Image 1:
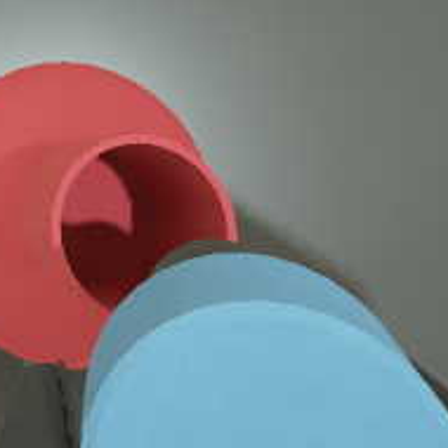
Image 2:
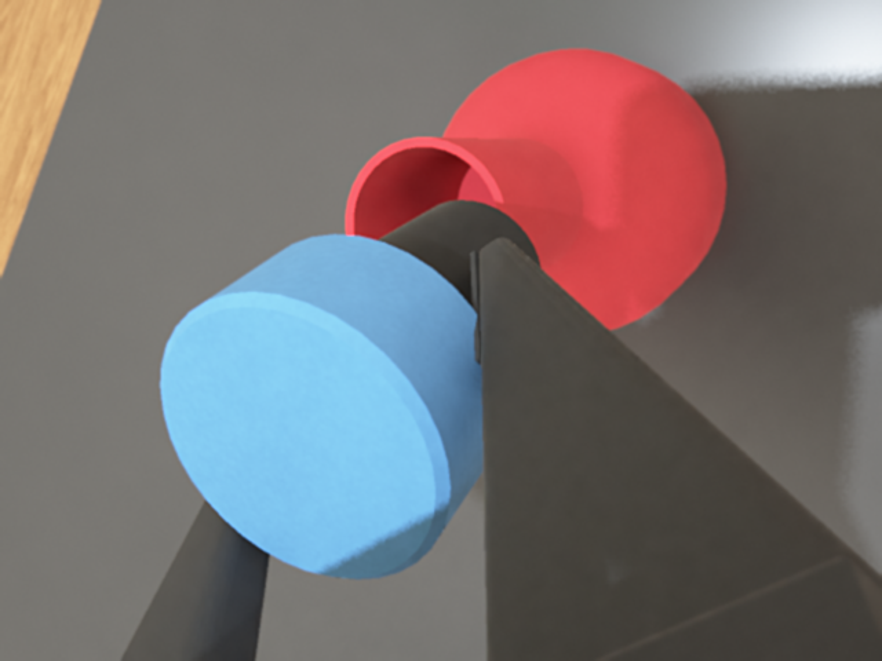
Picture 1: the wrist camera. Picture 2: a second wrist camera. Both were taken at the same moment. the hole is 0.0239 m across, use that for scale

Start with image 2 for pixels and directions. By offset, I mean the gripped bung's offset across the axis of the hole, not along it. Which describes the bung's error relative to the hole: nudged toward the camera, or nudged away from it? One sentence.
It's nudged toward the camera.
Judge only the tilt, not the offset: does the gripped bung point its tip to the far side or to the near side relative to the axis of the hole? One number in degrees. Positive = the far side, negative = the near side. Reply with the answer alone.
-7
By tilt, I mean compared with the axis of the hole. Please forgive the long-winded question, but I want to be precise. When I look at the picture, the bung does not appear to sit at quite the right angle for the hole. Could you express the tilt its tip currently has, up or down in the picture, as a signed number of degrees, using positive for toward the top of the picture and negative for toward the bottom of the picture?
+14°
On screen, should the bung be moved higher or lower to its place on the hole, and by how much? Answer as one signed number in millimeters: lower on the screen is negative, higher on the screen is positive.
+7.6 mm
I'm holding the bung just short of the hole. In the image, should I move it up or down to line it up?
up
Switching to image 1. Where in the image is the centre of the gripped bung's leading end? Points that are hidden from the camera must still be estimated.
[219, 317]
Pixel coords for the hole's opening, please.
[143, 229]
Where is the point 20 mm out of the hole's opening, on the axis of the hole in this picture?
[178, 239]
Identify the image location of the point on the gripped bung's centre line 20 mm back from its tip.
[238, 382]
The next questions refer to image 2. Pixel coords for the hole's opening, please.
[423, 227]
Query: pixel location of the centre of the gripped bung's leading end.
[472, 269]
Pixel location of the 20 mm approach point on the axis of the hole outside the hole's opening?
[361, 241]
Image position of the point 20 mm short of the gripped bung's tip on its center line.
[407, 335]
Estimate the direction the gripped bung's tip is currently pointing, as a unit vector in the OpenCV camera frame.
[0.42, -0.44, 0.79]
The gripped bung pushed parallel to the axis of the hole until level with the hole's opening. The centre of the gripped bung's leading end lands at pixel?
[496, 260]
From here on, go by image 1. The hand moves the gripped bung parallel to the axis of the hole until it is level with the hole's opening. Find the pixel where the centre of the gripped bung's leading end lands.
[199, 307]
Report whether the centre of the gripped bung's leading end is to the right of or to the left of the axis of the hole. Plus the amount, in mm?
7.0 mm right
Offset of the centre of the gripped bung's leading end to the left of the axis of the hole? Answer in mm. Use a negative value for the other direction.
-7.0
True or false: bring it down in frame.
False
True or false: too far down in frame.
True
